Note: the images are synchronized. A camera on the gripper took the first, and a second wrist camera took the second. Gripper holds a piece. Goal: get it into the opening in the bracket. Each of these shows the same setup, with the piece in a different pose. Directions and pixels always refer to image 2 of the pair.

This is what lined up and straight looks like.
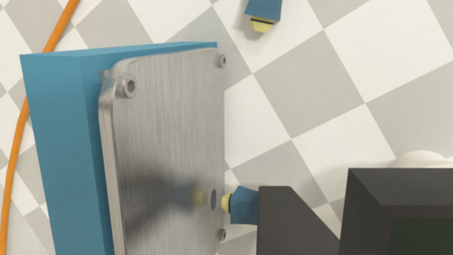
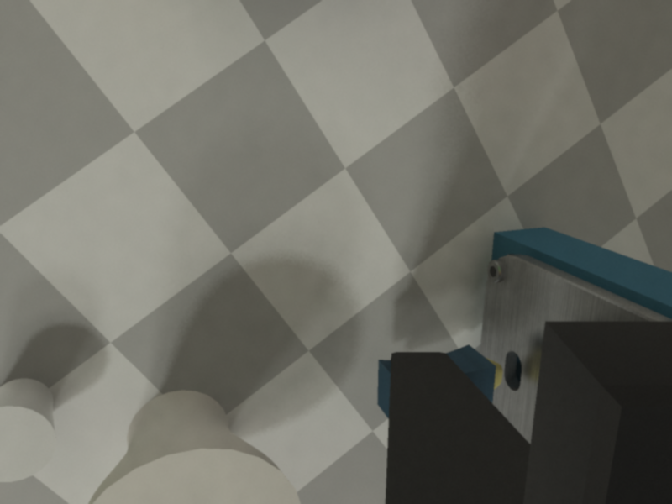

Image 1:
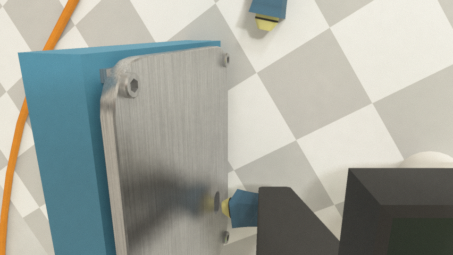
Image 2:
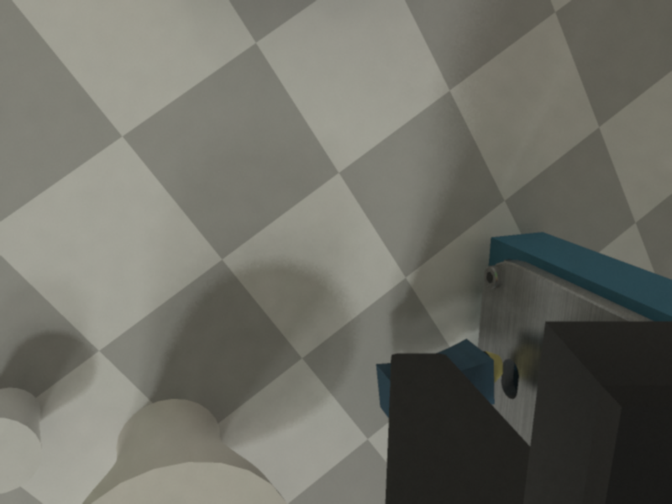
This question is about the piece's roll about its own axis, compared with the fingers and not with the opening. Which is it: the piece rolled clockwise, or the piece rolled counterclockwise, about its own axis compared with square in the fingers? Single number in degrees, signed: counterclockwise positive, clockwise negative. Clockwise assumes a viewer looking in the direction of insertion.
0
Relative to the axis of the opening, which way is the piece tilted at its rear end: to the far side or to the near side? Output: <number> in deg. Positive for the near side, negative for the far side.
-4
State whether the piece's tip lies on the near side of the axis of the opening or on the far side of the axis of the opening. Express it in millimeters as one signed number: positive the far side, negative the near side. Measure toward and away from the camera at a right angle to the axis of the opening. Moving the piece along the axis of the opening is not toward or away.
0.1
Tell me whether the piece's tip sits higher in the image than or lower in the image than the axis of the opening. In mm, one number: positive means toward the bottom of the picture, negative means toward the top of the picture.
-3.7
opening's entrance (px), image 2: (509, 378)
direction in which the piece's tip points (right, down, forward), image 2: [0.94, -0.20, 0.27]
